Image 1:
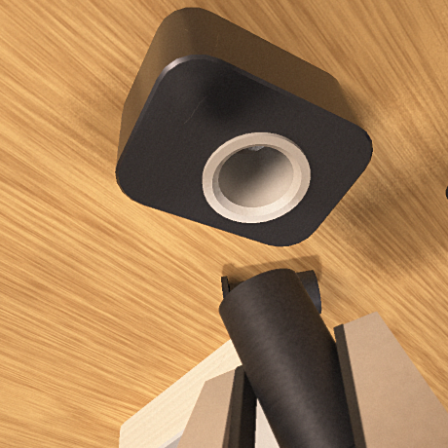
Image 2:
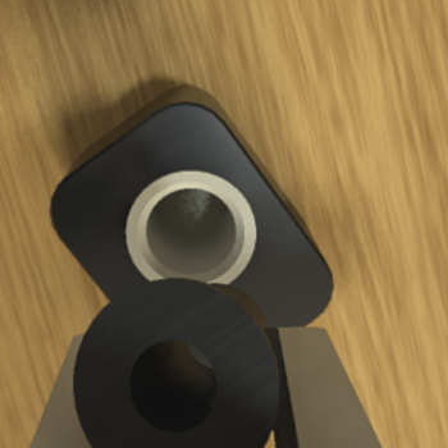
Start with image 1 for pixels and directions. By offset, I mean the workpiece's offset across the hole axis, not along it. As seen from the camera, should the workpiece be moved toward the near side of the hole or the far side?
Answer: far
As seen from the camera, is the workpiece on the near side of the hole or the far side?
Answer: near
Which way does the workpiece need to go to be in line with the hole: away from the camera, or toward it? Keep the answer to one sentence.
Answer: It needs to go away from the camera.
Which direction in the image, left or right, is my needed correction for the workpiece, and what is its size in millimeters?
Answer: Right, 4.3 mm
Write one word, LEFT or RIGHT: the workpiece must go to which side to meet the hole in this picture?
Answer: RIGHT
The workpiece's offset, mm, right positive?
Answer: -4.3 mm
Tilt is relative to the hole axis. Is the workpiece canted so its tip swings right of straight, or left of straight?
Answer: Left
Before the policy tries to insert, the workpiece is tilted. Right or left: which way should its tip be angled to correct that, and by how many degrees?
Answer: Right, 15 degrees
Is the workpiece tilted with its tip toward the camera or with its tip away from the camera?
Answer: It's tilted 16° with its tip toward the camera.
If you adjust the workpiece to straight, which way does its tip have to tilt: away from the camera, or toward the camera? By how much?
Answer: Away from the camera, 16 degrees
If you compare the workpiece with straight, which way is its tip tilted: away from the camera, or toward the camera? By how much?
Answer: Toward the camera, 16 degrees
